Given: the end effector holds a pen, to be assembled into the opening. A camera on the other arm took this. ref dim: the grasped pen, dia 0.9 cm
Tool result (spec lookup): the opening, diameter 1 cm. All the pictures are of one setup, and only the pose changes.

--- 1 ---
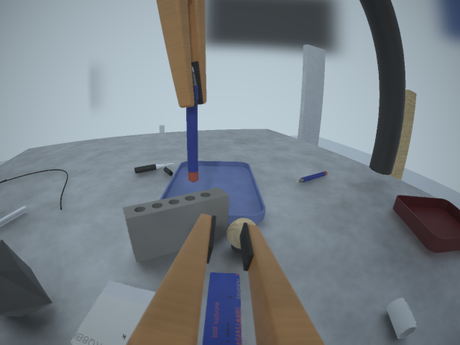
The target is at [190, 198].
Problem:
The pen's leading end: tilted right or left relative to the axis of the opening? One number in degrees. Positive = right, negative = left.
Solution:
0
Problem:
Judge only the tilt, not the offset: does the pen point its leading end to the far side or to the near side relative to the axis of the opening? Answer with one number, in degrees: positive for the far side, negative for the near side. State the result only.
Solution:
5
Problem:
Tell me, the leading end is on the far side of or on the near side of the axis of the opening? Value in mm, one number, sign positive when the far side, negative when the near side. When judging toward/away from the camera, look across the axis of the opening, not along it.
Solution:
-7
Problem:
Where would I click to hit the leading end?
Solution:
[193, 180]

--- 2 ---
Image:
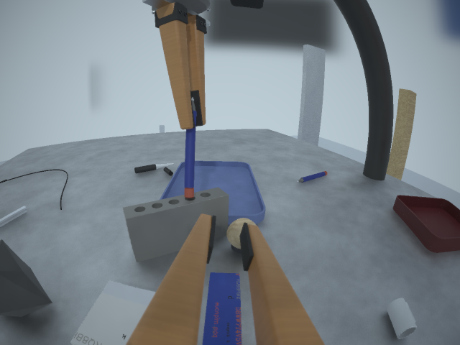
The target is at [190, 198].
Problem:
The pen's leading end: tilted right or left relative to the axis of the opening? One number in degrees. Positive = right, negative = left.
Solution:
-3
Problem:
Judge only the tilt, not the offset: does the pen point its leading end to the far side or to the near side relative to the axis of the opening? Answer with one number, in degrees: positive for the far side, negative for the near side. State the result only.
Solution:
-20
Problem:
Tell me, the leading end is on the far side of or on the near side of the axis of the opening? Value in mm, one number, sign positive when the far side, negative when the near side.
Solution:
-4
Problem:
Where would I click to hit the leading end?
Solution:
[189, 197]

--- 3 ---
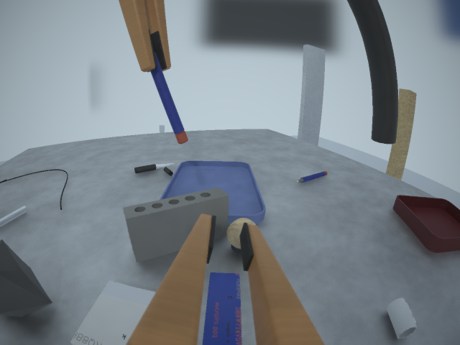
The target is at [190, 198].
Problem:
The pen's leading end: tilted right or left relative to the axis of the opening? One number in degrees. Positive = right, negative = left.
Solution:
20
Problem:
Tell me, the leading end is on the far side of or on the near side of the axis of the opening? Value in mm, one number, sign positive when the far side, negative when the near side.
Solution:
-2
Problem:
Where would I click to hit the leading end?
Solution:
[183, 142]

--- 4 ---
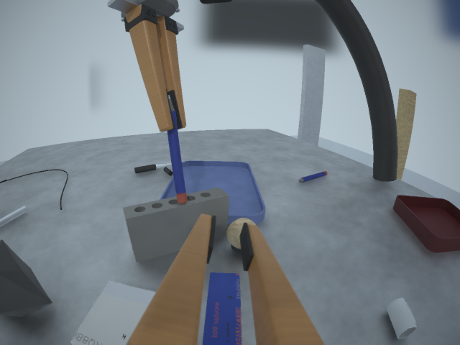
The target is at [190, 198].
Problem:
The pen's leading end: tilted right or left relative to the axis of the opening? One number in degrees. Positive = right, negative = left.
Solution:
6
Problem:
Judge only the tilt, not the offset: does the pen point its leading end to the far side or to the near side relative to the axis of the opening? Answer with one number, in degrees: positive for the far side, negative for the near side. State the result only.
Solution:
-9
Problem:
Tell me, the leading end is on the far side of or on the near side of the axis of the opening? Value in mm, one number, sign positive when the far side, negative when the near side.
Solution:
-9
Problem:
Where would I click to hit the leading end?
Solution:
[182, 202]

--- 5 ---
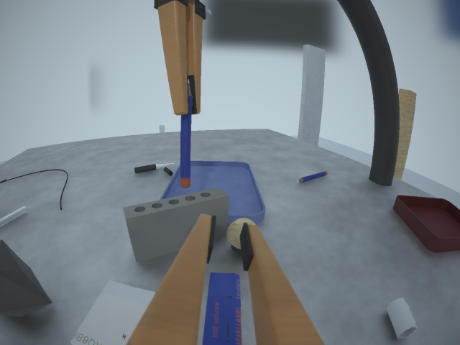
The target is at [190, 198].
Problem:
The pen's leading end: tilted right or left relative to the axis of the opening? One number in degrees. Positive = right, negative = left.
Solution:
-2
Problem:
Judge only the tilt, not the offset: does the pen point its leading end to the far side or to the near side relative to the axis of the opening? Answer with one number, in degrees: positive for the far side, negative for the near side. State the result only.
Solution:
-4
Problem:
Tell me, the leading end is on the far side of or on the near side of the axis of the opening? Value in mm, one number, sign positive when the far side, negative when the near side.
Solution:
-1
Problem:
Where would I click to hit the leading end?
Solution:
[185, 186]

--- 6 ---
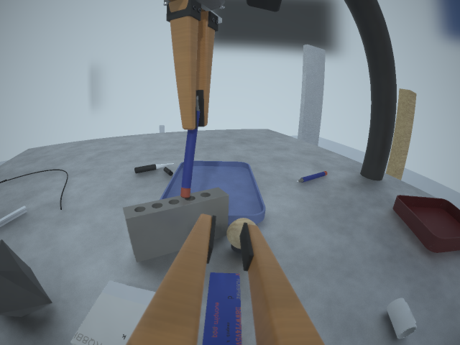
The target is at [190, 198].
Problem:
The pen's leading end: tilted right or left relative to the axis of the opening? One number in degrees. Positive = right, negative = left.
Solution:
-8
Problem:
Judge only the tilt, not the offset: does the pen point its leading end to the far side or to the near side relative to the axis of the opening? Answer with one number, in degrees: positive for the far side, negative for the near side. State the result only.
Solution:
-12
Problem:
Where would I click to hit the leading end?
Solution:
[185, 197]

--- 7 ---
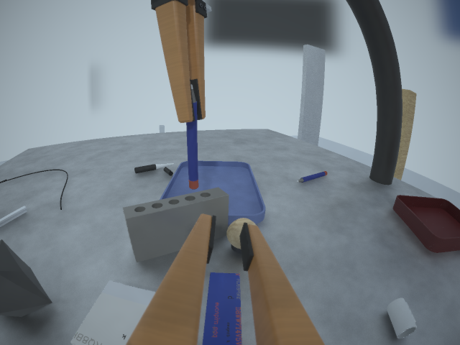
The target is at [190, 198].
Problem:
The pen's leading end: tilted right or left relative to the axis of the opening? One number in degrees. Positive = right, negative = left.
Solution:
1
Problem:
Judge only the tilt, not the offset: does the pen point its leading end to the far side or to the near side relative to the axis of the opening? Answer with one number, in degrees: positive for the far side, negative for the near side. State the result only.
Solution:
8
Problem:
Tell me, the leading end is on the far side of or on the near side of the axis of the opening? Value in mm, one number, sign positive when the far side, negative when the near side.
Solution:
6
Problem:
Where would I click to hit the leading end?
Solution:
[193, 187]

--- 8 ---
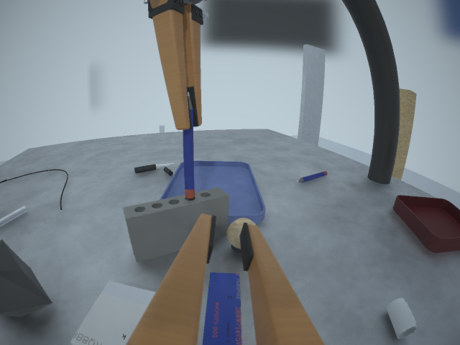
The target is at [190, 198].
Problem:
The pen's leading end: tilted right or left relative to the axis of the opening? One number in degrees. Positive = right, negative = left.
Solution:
0
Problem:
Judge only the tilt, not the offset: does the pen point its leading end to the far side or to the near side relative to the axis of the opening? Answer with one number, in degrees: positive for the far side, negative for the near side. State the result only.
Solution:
0
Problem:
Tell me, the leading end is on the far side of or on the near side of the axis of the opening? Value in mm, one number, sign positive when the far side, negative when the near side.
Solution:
0
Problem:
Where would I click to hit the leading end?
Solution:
[190, 197]
